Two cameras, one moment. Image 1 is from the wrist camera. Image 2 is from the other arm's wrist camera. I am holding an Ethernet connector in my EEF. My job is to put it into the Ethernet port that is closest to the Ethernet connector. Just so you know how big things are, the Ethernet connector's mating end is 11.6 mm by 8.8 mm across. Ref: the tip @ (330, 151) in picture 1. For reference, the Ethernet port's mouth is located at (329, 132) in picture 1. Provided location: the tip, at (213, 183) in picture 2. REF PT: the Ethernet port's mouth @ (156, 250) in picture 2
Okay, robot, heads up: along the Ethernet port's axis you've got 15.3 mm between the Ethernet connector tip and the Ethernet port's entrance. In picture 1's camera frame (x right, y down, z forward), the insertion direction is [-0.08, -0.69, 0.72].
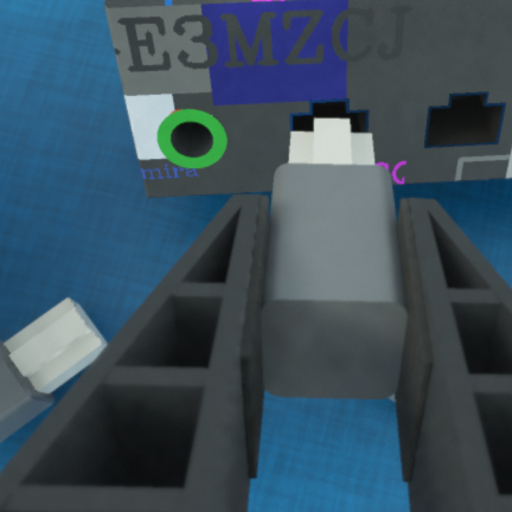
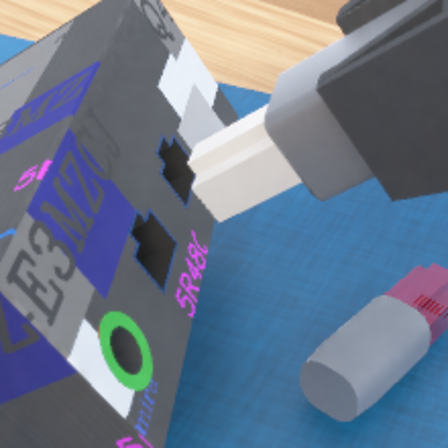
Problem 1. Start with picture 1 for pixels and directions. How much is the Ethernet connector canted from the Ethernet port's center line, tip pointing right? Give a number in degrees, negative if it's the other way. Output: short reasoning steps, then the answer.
Tip at (330, 151)
30 mm back along its center line: (331, 284)
If it were straight, that would be at (354, 296)
The difference has a component of 19.9 px left
At about 8.63 px/mm, that's 19.9 / 8.63 = 2.3 mm
Its back end leans asin(2.3 / 30) = 4° that way, so its tip points right
So: 4

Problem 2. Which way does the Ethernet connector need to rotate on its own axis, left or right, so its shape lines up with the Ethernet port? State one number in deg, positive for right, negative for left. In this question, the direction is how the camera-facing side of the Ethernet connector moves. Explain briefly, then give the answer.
Across its tip, its midline runs from (291, 150) to (370, 152)
Matched to the Ethernet port, that would run from (291, 152) to (370, 151)
So it's rolled about 2° right
So: -2

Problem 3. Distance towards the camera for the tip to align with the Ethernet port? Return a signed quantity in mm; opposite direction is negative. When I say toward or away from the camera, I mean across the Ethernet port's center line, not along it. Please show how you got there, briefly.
Picture 1: tip at (330, 151), Ethernet port at (329, 132)
Picture 2: tip at (213, 183), Ethernet port at (156, 250)
Let g be the gap along the axis, d the offset away from picture 1's camera, and s the offset to the right in picture 1
s ≈ -0.3 mm
In picture 1 it looks 2.7 mm out along the axis: 0.54 g + 0.84 d = 2.7
In picture 2 it looks 11.6 mm out along the axis: 0.88 g + 0.28 d + 0.38 s = 11.6
Solving: g = 15.4 mm, d = -6.7 mm
So: -6.7

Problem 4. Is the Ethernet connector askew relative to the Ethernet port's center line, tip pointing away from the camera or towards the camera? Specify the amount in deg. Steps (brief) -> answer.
Tip at (330, 151)
30 mm back along its center line: (331, 284)
If it were straight, that would be at (354, 296)
The difference has a component of 14.0 px towards the camera
At about 6.08 px/mm, that's 14.0 / 6.08 = 2.3 mm
Its back end leans asin(2.3 / 30) = 4° that way, so its tip points away from the camera
So: 4° away
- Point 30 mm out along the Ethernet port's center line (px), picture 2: (324, 171)
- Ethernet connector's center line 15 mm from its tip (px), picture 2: (298, 138)
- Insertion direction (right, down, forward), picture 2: [-0.84, 0.34, 0.42]
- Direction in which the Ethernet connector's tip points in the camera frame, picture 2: [-0.79, 0.32, 0.52]
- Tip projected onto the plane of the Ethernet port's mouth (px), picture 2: (130, 224)
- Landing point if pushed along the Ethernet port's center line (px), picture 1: (322, 98)

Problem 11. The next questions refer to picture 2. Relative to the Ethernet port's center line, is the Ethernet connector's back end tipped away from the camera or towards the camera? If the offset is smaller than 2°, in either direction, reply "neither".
Towards

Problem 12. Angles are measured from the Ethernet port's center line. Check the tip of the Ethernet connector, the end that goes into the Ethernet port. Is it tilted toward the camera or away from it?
Away from it
